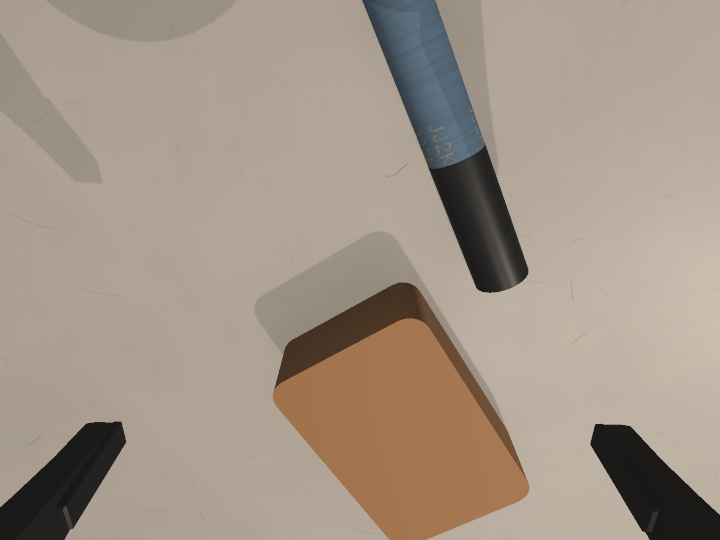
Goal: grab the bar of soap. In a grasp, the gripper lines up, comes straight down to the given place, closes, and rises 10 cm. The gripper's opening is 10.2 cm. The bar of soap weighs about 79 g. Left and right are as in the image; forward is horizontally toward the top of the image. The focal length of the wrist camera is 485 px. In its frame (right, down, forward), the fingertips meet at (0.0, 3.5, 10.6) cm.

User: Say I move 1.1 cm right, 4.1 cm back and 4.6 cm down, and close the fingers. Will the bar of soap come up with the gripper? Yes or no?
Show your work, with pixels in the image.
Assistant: Open fingertips: (241, 431) and (542, 433)
Their height above the table: 1.3 cm
Way in: clear.
The fingers overlap it by 1.1 cm from their tips.
Width at the pads: 6.0 cm
Once gripped, the pads press on it about 25° from head-on.
Weight: about 79 g
Center of mass: (404, 420), 0.5 cm horizontally from the middle of where it's gripped
The pads can hold that.
Answer: Yes
